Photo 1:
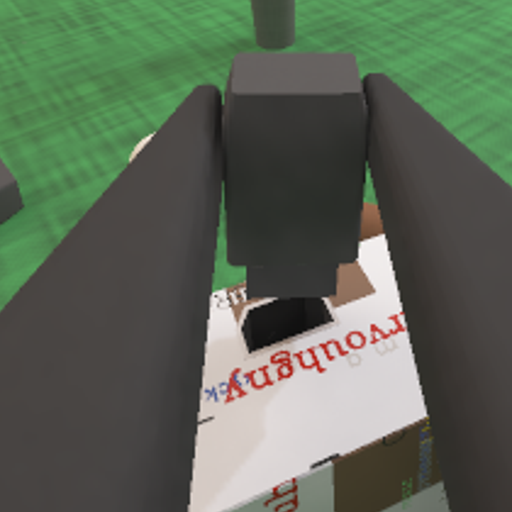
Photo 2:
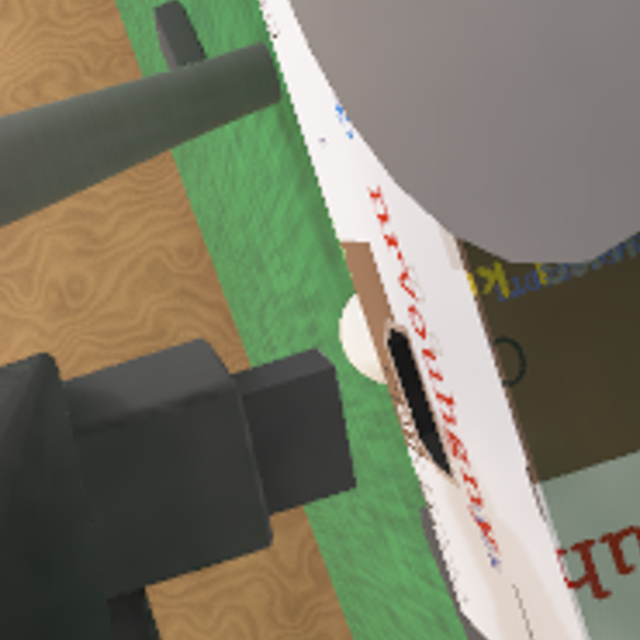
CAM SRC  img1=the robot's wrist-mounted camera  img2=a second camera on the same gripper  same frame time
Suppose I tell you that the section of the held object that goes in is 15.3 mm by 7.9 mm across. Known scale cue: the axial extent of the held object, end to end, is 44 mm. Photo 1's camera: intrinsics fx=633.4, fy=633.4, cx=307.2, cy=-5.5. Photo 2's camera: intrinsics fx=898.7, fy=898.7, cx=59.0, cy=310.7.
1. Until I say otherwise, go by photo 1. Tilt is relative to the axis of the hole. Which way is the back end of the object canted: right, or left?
It's canted right.

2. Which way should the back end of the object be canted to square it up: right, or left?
It should be canted left.

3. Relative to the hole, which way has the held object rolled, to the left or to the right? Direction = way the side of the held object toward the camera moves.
Left

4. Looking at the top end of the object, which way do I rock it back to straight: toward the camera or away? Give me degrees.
Away from the camera, 4.4°

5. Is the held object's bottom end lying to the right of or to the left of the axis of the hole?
Right
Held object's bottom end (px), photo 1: [290, 279]
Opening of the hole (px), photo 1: [284, 317]
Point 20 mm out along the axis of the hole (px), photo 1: [277, 233]
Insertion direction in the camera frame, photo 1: [0.04, 0.92, 0.39]
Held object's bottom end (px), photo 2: [332, 410]
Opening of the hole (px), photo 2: [416, 398]
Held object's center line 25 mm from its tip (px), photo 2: [111, 480]
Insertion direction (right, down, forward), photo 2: [0.94, -0.33, -0.08]
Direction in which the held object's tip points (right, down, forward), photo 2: [0.95, -0.30, 0.01]
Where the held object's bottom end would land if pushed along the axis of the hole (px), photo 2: [411, 384]
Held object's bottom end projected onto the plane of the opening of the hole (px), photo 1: [293, 315]
